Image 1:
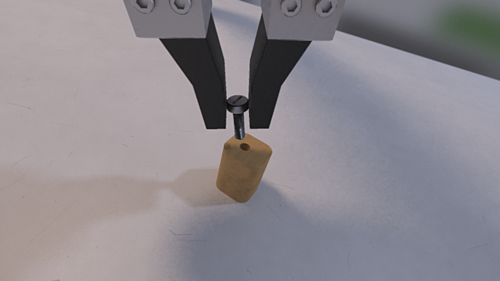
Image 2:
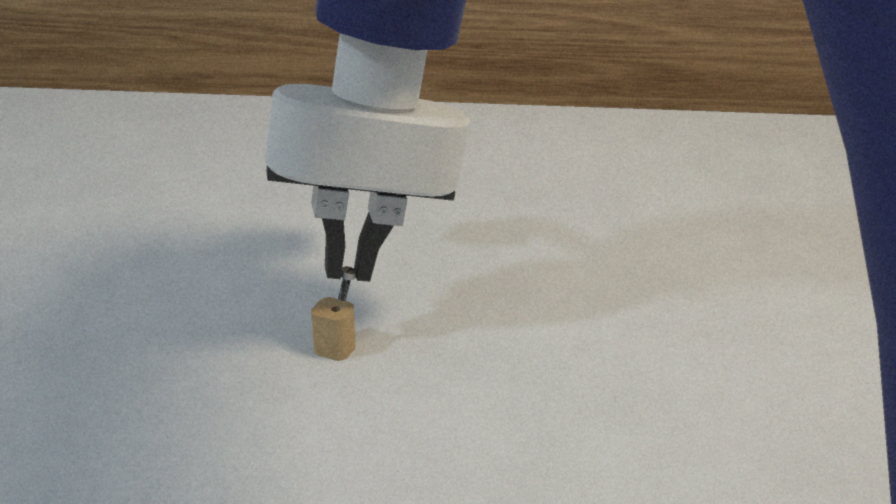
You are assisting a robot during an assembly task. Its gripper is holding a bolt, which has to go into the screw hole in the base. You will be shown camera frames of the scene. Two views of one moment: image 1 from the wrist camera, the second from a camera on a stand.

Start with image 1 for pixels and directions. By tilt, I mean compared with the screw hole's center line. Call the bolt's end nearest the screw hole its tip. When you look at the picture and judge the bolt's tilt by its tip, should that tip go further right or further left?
The tip should go further left.
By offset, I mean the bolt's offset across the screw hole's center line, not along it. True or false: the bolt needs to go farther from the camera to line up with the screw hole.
True
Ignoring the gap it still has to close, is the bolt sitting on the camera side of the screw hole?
Yes
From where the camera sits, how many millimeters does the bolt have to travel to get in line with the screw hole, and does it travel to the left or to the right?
3.7 mm, to the right
